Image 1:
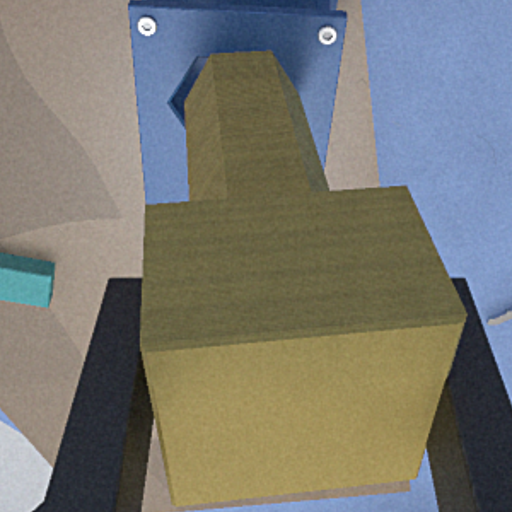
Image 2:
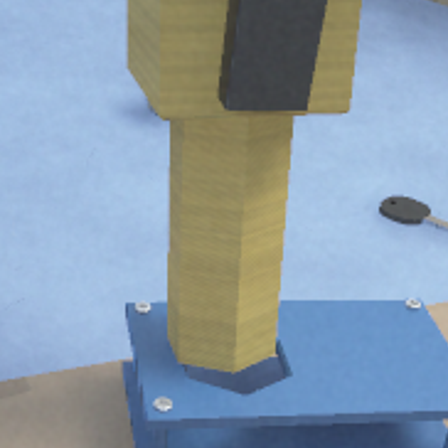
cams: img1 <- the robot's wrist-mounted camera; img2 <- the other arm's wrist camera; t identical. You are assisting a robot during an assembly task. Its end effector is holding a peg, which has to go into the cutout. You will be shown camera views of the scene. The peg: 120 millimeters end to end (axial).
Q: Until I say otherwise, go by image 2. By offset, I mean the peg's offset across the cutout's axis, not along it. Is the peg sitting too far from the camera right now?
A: Yes

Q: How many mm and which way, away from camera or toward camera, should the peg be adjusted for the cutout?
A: 3.3 mm toward the camera.
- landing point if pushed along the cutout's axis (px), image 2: (219, 350)

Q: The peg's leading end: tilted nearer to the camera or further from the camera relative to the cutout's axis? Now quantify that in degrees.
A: 6 degrees nearer

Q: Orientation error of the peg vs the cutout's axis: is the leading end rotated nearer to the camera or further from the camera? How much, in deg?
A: 6 degrees nearer
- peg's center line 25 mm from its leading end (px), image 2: (223, 276)
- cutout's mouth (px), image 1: (228, 105)
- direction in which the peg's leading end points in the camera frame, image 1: [-0.12, -0.65, 0.75]

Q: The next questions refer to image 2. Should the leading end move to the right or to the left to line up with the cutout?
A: right

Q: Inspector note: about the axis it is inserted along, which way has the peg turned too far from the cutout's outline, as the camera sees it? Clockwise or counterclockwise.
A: counterclockwise

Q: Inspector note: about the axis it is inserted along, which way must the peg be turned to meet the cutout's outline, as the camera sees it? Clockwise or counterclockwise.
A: clockwise
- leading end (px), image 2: (220, 344)
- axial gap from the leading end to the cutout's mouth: 2.3 mm
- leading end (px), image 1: (242, 98)

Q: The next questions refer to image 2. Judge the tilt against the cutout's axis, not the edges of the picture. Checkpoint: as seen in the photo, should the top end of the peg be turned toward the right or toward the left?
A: right
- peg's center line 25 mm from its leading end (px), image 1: (250, 141)
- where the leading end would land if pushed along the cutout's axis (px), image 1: (242, 95)
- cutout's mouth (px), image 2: (234, 358)
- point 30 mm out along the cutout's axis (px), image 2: (245, 280)
